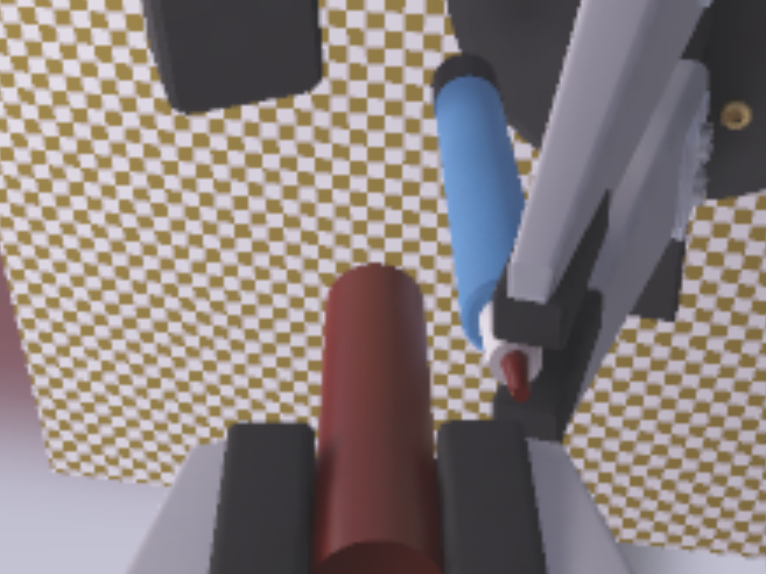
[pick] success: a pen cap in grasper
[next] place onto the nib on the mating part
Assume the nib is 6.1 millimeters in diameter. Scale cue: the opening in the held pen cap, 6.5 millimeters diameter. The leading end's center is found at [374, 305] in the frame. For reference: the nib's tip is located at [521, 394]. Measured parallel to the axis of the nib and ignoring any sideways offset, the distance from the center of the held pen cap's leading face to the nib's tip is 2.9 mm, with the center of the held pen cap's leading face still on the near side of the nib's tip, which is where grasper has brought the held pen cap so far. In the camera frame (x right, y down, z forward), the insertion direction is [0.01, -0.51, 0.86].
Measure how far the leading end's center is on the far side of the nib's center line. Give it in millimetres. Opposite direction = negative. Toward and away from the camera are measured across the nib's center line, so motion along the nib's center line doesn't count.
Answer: -13.3

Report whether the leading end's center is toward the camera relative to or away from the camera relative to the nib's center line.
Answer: toward
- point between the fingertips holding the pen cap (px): [376, 456]
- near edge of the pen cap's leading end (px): [369, 261]
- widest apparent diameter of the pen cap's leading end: 99 px
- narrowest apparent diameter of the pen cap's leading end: 86 px
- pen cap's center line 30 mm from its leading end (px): [376, 511]
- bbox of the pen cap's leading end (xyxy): [325, 261, 424, 347]
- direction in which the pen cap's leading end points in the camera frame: [0.01, -0.51, 0.86]
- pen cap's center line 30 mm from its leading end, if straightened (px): [376, 511]
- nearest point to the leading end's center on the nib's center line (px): [524, 411]
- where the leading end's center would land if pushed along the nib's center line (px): [374, 290]
